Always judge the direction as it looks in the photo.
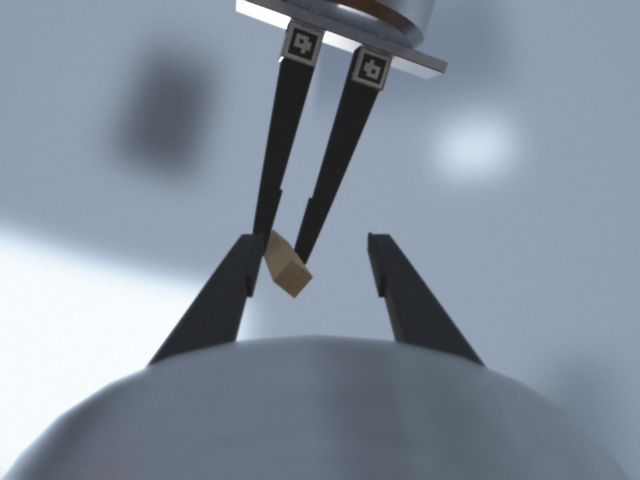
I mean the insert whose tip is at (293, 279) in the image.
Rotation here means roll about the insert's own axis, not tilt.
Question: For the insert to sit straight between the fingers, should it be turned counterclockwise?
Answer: yes
